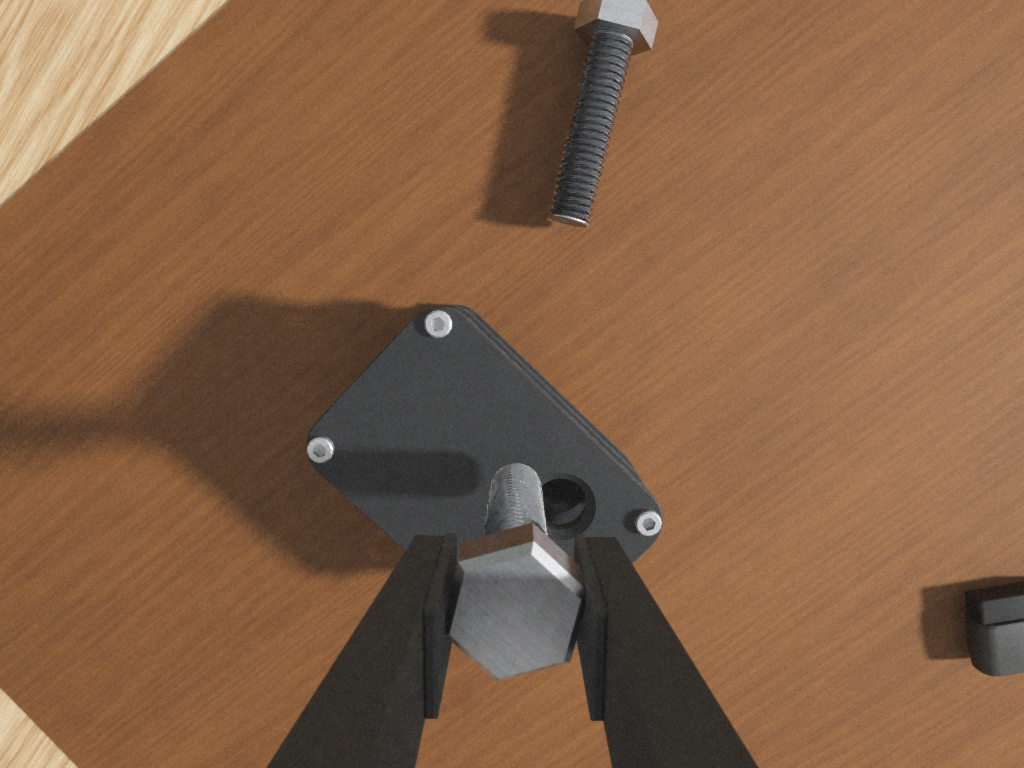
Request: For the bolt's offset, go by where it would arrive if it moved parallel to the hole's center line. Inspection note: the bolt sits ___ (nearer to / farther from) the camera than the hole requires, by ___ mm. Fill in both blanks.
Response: Nearer to, 9.0 mm
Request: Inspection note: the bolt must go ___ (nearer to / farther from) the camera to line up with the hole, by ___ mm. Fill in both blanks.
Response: Farther from, 9.0 mm
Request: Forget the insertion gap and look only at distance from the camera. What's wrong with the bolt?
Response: Too close to the camera.
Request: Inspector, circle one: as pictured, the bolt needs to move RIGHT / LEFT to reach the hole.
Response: Right
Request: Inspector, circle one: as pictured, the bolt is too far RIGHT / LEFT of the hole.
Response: Left
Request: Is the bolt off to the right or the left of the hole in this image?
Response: The left
